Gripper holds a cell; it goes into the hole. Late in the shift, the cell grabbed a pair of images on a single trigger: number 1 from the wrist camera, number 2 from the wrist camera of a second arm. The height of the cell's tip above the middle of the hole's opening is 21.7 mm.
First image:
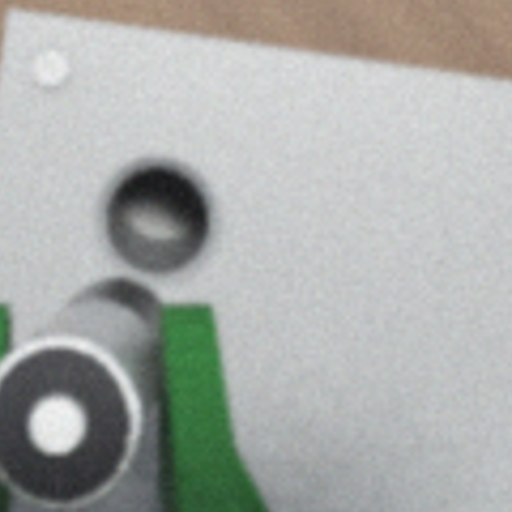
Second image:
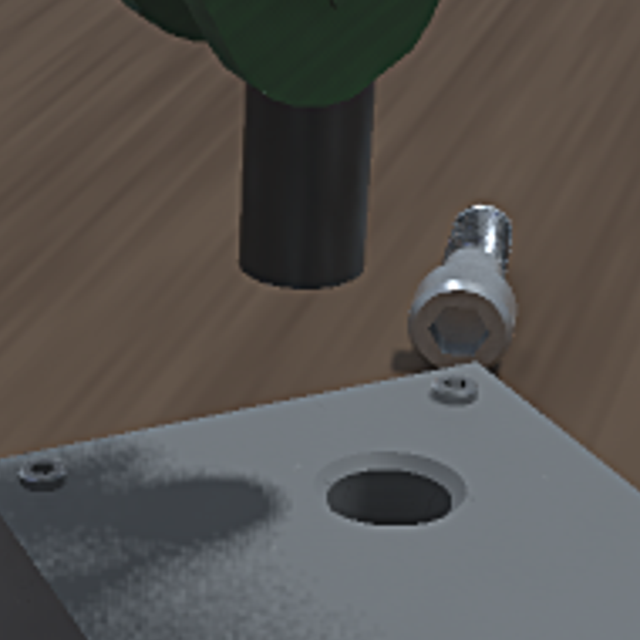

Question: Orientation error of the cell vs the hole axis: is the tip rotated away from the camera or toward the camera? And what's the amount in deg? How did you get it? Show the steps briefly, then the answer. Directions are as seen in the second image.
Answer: If it were straight, the cell would be seen about 66° from end-on
It's seen about 70° from end-on
Its tail end leans 70 - 66 = 4° away from the camera, so its tip points toward the camera
So: Toward, 4°
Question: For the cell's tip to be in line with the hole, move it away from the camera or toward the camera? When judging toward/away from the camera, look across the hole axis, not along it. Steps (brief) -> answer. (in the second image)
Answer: Tip at (300, 269), hole at (389, 487)
Gap along the axis ≈ 21.7 mm
Pushed straight in, it lands at (296, 495)
Its miss has a component of 10.9 px toward the camera
Scale that way ≈ 5.57 px/mm
Offset = 10.9 / 5.57 = 2.0 mm
So: Away
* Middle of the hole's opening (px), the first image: (157, 221)
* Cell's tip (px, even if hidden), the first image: (117, 337)
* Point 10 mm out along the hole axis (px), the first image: (154, 233)
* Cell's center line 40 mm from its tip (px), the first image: (66, 412)
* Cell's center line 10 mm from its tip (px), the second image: (306, 154)
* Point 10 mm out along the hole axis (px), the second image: (393, 386)
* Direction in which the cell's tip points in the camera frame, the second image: [0.01, 0.91, 0.41]
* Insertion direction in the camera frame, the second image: [0.04, 0.88, 0.47]
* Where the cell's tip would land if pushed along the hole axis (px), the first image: (128, 298)
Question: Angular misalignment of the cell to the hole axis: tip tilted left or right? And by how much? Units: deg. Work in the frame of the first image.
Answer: Right, 2°
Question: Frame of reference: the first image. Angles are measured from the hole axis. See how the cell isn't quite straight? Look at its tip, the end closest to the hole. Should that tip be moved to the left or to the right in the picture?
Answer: Left
